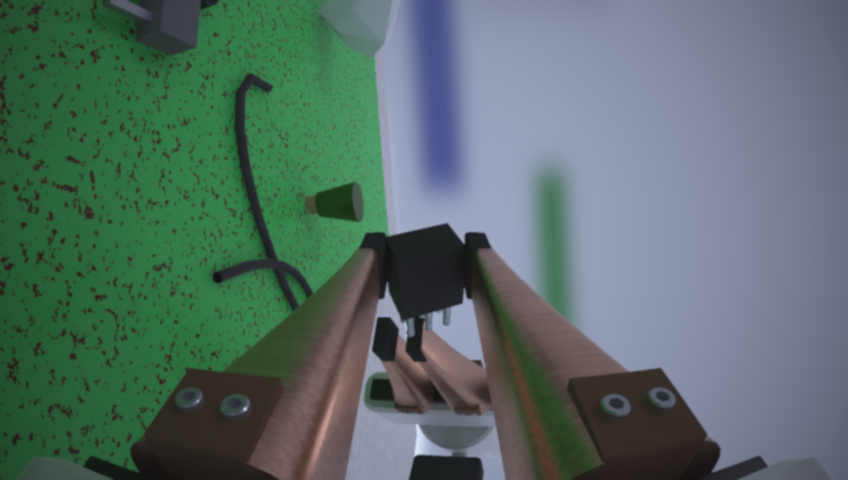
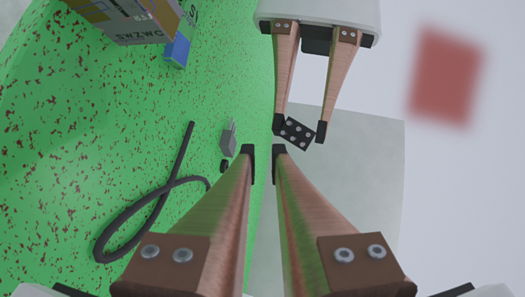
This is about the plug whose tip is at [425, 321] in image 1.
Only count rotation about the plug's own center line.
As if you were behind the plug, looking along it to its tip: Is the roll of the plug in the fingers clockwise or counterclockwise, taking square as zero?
counterclockwise
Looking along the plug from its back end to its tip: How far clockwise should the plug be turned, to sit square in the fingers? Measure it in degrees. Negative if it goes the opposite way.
21.3
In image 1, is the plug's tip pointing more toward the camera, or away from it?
away
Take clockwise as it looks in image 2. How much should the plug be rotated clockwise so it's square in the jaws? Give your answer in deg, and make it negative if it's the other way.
-21.3
